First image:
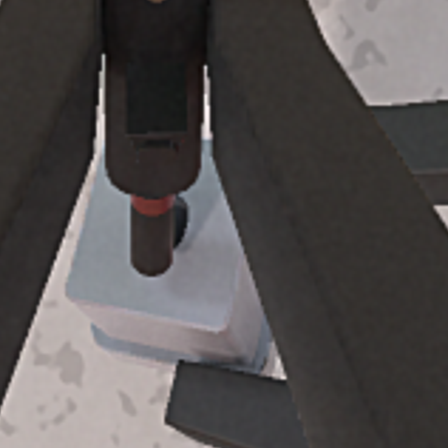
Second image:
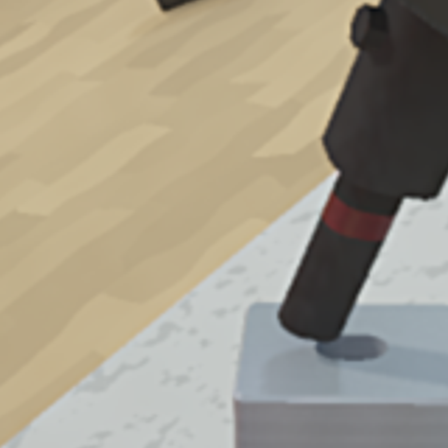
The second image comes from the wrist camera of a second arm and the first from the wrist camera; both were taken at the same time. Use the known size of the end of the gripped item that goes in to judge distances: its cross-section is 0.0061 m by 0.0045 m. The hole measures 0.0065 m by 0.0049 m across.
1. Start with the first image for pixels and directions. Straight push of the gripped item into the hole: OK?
No. Tilt the gripped item's rear end 11° left and 18° down in the image, pivoting on its tip. Twist it 17° clockwise, as seen from its rear end. Shift the gripped item 1 mm right and 4 mm up in the image. Then slide it straight in.
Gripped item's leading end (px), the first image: [151, 252]
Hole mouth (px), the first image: [164, 222]
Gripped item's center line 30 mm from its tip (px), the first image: [154, 66]
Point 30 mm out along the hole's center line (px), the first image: [99, 131]
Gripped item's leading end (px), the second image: [308, 325]
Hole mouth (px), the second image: [351, 347]
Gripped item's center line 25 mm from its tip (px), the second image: [419, 80]
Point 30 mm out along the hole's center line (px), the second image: [355, 9]
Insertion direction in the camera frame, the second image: [-0.02, 0.89, 0.46]
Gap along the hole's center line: 2 mm
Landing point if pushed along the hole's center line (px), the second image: [308, 346]
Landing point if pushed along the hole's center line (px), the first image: [155, 257]
